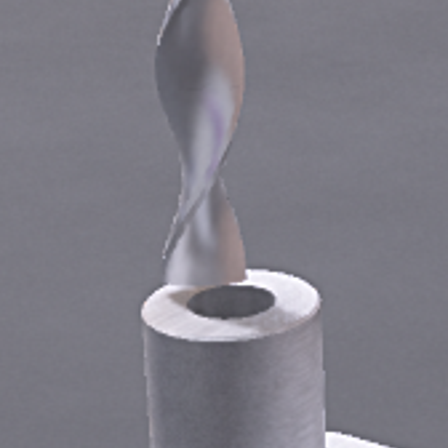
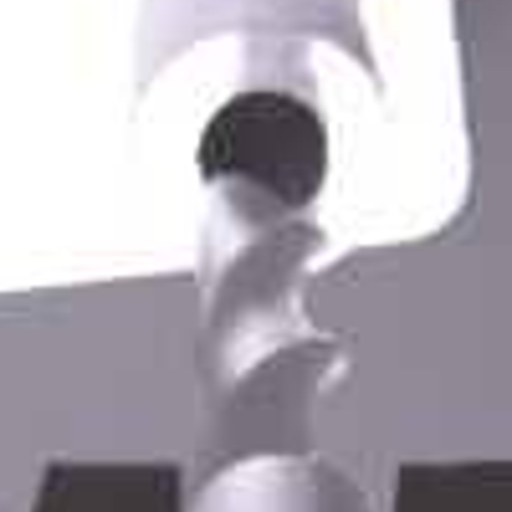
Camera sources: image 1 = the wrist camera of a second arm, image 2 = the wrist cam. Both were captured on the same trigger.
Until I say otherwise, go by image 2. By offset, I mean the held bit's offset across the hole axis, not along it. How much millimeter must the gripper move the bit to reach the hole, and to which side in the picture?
0.7 mm to the right

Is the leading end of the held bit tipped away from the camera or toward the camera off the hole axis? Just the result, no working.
Away

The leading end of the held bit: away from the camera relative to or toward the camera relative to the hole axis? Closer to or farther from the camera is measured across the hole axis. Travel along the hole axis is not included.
Away

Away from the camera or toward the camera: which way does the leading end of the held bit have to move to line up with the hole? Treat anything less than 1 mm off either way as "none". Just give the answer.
Toward
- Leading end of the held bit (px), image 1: (204, 279)
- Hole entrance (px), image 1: (231, 301)
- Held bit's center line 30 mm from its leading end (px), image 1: (198, 27)
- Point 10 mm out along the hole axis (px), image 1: (227, 219)
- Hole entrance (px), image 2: (263, 155)
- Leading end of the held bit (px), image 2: (261, 221)
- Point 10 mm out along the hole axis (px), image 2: (268, 196)
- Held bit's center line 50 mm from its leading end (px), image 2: (276, 477)
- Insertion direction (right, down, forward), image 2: [0.11, -0.15, 0.98]
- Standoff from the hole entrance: 1.5 mm
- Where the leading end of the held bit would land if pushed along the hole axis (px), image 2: (260, 215)
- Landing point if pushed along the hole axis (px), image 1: (204, 291)
